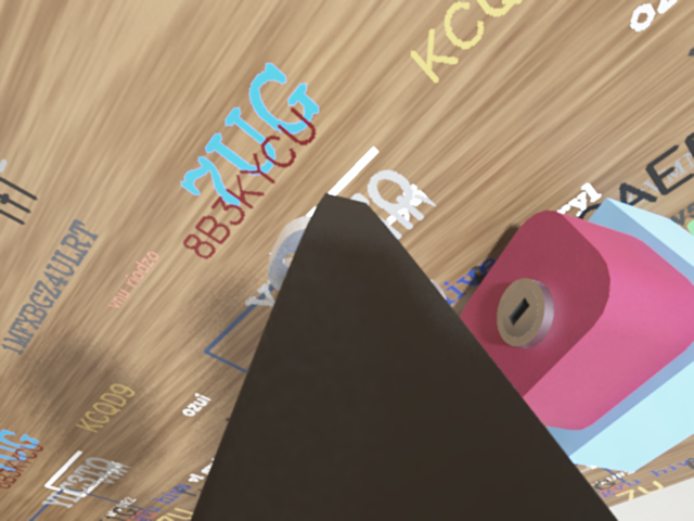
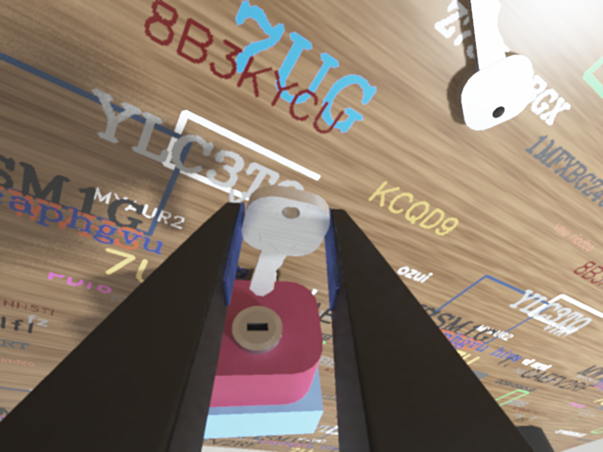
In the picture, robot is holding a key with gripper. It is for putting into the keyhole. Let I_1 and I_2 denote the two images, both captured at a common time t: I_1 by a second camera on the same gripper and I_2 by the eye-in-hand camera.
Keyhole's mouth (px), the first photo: (518, 311)
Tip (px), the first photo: (442, 297)
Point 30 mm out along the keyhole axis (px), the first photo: (411, 285)
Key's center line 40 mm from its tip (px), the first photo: (283, 251)
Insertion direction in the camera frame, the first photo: [0.95, 0.24, 0.22]
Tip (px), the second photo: (259, 291)
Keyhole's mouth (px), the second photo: (257, 326)
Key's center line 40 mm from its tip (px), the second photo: (293, 199)
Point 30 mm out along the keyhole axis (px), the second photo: (262, 270)
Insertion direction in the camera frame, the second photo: [-0.13, 0.74, 0.65]
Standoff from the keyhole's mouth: 22.1 mm
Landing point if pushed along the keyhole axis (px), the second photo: (256, 330)
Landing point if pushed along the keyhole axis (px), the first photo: (520, 316)
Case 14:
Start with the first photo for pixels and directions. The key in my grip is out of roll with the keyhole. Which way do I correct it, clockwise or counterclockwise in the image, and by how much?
Counterclockwise, by 5°.
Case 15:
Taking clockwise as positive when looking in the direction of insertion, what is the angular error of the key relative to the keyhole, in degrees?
5°
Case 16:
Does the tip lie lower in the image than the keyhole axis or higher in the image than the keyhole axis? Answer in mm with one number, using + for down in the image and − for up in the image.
+1.1
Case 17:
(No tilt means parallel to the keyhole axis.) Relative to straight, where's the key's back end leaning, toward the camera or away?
It's leaning toward the camera.
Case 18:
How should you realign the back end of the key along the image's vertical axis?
Tilt it down
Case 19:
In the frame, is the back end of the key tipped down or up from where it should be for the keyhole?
up
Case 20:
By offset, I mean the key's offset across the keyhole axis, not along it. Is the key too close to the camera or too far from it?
Too close
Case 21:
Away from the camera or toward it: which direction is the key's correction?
Away from the camera.
